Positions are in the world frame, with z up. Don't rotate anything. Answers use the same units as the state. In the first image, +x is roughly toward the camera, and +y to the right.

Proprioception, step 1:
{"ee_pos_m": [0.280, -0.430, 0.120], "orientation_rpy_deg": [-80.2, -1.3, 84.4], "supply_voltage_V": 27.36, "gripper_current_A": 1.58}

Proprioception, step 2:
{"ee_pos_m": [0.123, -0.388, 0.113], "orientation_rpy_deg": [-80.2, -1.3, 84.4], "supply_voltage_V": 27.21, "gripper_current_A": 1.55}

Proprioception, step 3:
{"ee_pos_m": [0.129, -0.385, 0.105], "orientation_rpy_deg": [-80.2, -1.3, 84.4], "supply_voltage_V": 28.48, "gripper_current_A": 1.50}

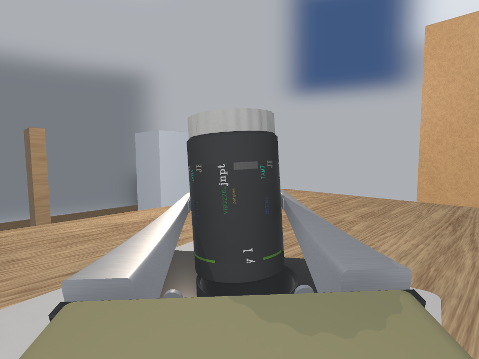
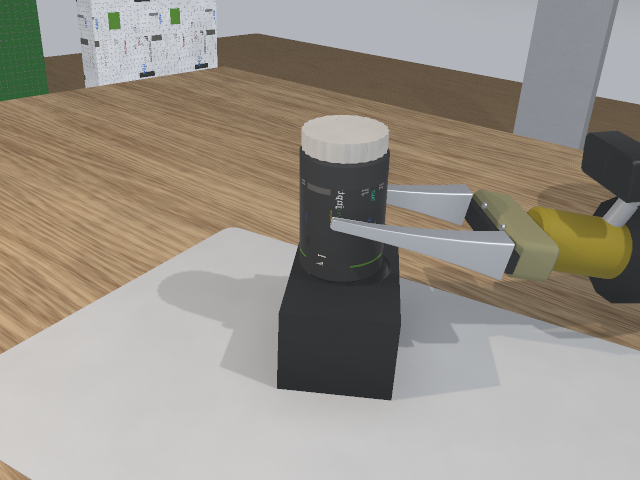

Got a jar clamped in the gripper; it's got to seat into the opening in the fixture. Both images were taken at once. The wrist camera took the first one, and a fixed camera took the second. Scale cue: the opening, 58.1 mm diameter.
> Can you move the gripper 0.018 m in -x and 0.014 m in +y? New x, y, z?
[0.111, -0.371, 0.105]
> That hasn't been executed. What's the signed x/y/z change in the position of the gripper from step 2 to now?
[0.006, 0.003, -0.008]
